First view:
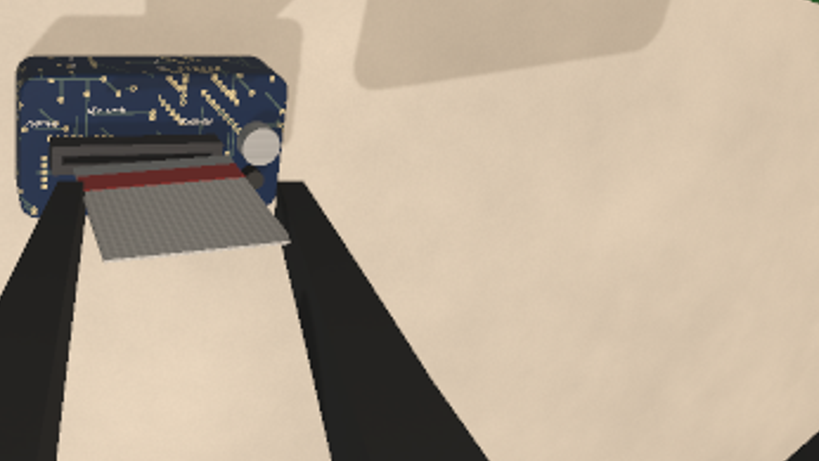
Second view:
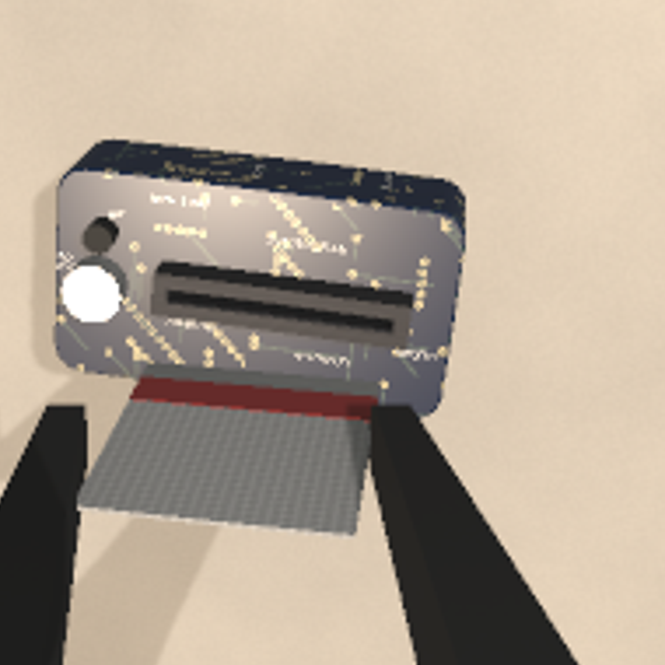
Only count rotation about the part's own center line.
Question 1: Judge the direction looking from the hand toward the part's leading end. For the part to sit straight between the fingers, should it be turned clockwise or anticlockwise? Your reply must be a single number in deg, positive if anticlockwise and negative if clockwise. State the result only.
0
